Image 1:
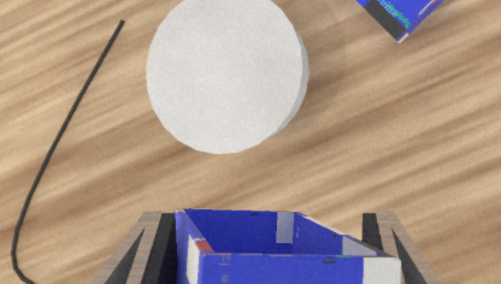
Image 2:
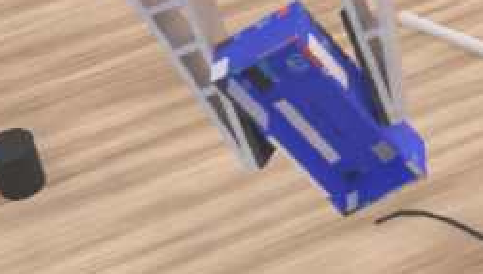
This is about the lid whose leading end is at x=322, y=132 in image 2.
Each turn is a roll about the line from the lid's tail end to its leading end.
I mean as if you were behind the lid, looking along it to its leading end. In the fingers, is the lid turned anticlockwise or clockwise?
Clockwise
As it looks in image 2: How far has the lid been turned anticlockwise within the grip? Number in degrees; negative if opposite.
12
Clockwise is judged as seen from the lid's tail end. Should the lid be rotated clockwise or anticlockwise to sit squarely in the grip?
Anticlockwise
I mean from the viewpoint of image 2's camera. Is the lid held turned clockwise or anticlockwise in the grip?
Anticlockwise
